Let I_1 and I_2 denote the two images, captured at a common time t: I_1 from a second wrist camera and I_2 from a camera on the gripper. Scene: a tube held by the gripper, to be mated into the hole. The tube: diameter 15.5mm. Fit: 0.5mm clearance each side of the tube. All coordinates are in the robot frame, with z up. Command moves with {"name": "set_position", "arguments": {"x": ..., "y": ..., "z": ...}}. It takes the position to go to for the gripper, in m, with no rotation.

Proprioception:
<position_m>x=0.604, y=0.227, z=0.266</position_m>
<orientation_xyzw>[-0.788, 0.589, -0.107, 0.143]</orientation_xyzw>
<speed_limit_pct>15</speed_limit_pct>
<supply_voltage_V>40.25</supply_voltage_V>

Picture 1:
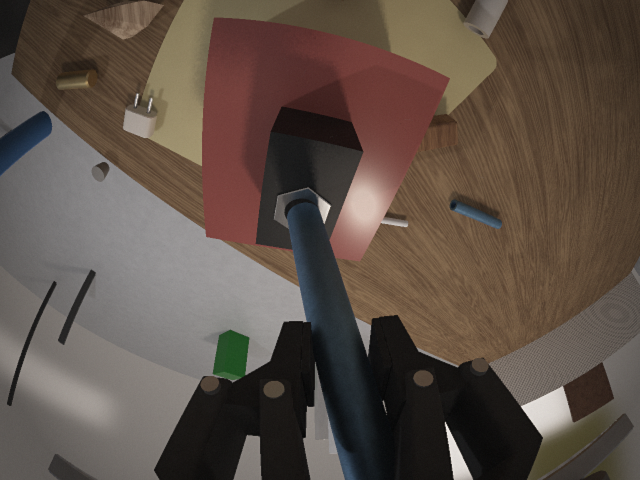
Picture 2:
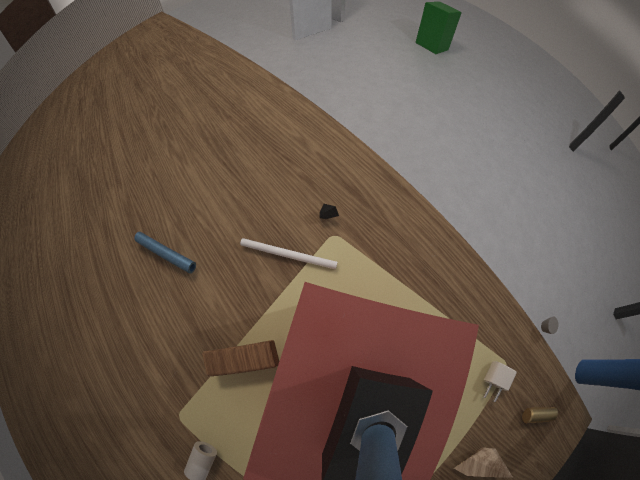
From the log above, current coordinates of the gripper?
x=0.604, y=0.227, z=0.266
